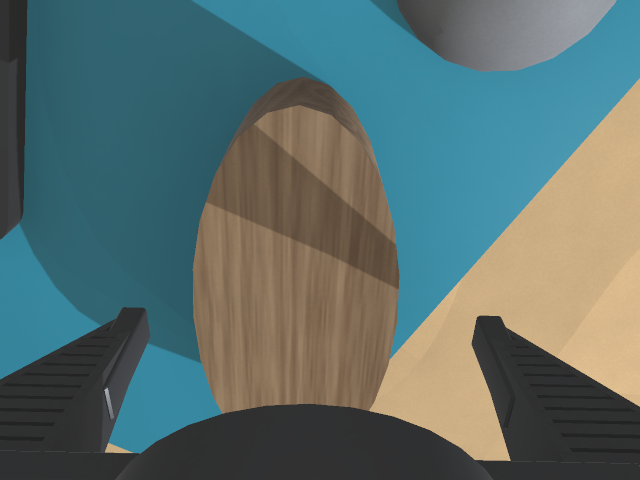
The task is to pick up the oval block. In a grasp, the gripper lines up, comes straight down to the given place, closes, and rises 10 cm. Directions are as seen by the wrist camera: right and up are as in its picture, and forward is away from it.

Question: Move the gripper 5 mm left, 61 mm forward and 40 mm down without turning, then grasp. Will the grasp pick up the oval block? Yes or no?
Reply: No

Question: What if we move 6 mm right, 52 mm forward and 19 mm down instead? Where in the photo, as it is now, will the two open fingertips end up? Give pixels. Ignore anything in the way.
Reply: (214, 353) and (449, 358)

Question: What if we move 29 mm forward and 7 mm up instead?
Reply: (179, 286) and (446, 292)

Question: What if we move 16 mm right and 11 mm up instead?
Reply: (212, 278) and (536, 286)
